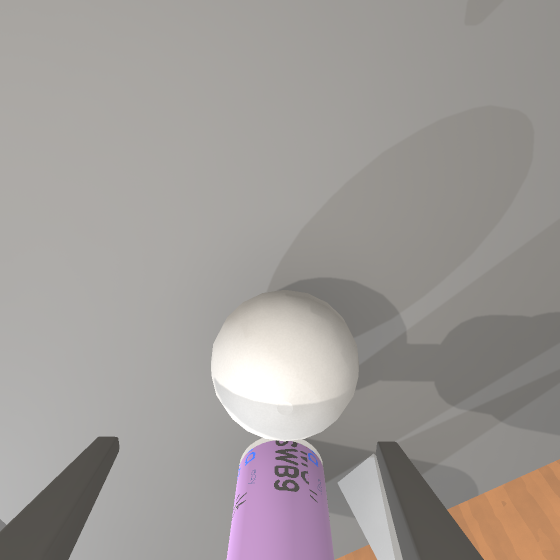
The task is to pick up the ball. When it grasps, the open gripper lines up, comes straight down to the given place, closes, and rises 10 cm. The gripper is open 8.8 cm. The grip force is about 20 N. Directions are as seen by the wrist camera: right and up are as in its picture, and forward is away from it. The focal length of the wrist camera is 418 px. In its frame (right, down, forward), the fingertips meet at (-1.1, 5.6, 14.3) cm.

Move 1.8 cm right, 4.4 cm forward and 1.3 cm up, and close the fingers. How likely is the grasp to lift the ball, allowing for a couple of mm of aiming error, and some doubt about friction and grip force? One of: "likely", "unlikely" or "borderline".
borderline
